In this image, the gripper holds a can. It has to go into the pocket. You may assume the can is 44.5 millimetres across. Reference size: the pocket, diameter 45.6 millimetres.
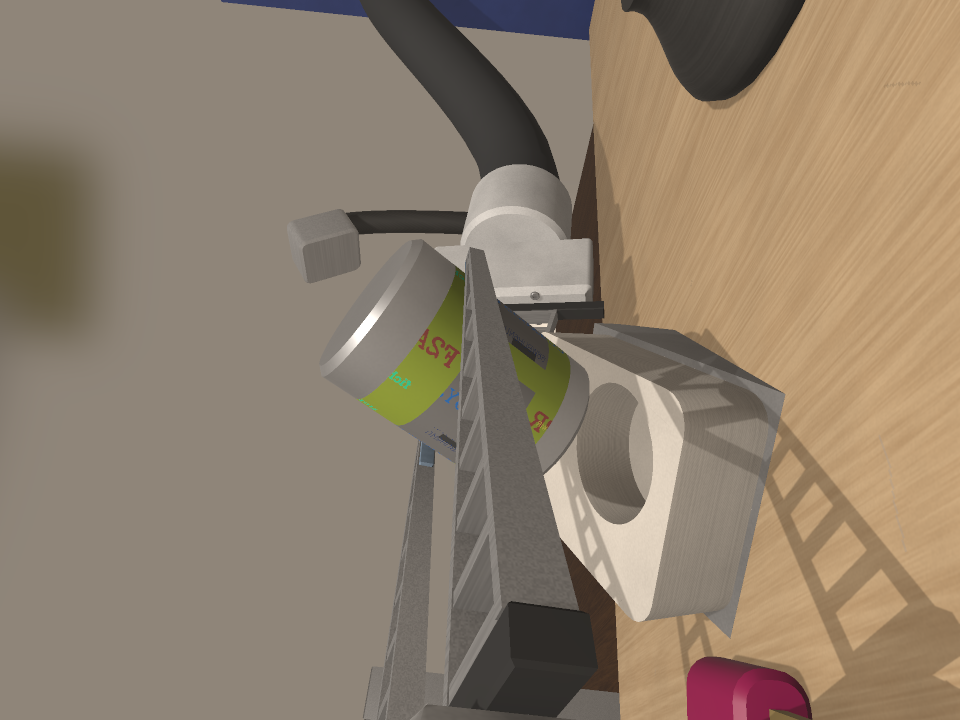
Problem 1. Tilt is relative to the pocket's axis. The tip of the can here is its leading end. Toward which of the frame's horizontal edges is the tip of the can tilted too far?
Toward the bottom edge
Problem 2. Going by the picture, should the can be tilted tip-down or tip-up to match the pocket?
tip-up
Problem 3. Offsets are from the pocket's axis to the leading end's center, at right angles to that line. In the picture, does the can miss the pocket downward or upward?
It misses upward in the picture.
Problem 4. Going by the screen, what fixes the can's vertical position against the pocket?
Bring it lower
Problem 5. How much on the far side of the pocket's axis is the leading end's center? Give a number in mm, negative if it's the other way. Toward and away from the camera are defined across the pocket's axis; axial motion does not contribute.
-8.8
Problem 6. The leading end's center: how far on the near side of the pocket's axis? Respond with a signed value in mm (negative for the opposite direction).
+8.8
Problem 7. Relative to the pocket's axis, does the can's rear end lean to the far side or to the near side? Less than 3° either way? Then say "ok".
Near side
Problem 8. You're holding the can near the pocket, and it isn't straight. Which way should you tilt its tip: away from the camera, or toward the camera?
toward
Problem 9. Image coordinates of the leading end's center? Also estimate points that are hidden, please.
(539, 428)
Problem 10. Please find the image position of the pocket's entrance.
(610, 452)
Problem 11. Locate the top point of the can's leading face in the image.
(566, 372)
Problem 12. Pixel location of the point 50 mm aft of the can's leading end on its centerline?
(404, 330)
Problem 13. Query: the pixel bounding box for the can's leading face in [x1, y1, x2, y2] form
[494, 371, 589, 488]
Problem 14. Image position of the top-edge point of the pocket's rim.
(606, 383)
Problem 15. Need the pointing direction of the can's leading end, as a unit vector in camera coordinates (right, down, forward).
[0.76, 0.56, 0.32]
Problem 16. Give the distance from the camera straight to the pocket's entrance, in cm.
20.0 cm
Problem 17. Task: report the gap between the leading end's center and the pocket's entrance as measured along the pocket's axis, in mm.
29.4 mm
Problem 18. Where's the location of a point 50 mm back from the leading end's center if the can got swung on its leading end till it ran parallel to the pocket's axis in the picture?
(370, 430)
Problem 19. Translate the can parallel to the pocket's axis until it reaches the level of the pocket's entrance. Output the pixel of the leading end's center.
(624, 426)
